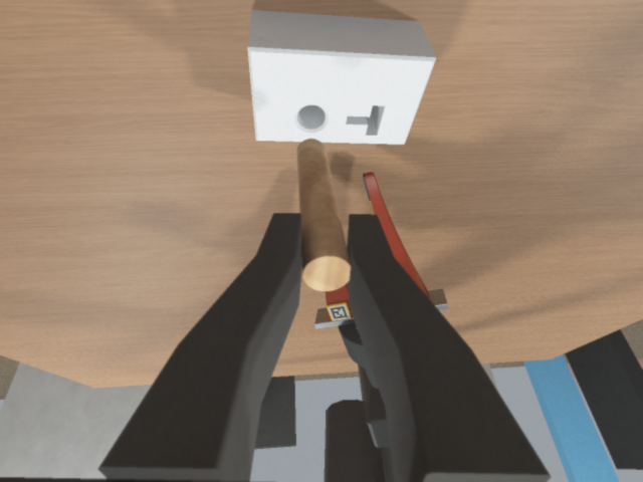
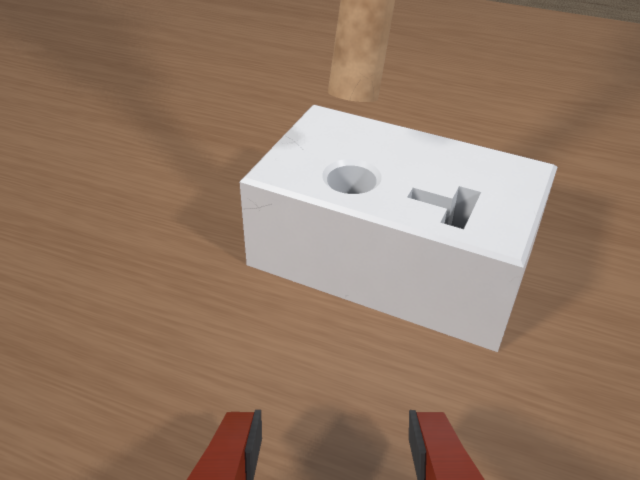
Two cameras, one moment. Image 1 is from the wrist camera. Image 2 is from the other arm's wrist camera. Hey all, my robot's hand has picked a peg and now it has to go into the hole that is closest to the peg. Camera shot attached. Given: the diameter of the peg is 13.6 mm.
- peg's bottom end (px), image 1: (311, 152)
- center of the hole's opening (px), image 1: (311, 119)
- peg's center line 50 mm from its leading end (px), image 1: (319, 213)
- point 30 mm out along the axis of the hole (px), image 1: (314, 160)
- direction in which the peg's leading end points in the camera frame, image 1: [-0.08, -0.63, 0.77]
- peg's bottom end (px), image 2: (352, 95)
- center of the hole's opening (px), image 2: (351, 176)
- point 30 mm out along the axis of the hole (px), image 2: (357, 82)
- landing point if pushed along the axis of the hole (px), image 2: (348, 173)
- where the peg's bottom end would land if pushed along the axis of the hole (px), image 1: (308, 117)
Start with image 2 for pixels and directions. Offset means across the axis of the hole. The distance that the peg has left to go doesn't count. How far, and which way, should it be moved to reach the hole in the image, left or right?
1.0 mm right
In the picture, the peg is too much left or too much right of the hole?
Too much left
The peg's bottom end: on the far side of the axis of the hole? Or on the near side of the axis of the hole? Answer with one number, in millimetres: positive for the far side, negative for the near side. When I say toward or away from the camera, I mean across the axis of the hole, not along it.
1.4
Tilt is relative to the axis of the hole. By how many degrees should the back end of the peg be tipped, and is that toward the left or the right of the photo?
5.9°, toward the left.
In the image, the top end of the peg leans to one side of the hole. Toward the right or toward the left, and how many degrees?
Toward the right, 5.9°
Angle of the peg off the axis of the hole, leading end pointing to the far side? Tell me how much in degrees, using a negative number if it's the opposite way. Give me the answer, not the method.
-16.8
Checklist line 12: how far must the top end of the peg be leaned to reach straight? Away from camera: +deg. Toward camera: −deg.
-16.8°
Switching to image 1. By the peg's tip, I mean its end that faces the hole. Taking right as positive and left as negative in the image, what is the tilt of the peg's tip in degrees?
-1.6°
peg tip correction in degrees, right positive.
1.6
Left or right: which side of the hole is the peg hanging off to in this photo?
left
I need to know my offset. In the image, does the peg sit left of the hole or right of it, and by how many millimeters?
Left of it, 1.3 mm
